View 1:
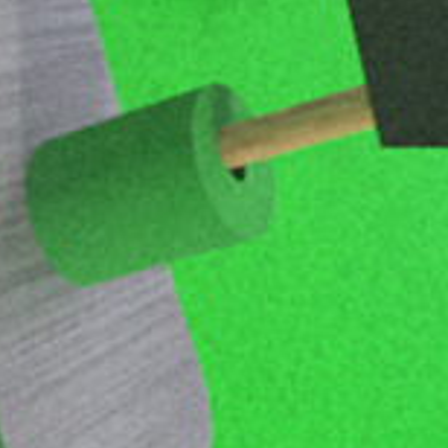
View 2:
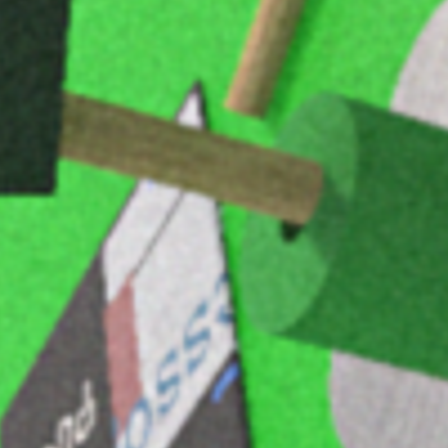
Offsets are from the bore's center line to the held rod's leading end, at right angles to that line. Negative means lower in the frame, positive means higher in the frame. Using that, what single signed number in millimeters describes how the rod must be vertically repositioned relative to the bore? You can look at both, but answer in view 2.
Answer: -1.4 mm
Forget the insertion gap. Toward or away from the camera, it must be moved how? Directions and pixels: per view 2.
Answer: Away from the camera
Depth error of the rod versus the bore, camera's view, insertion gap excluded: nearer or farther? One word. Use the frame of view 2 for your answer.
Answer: nearer
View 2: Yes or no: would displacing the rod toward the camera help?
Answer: No
